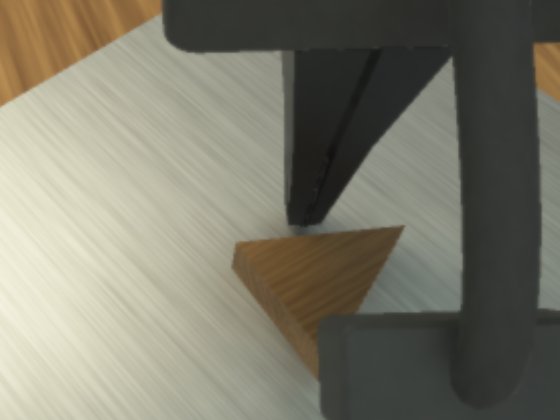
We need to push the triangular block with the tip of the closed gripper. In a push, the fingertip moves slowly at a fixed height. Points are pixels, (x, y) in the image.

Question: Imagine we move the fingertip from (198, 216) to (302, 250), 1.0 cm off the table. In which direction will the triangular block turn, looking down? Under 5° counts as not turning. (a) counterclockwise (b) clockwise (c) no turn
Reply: c
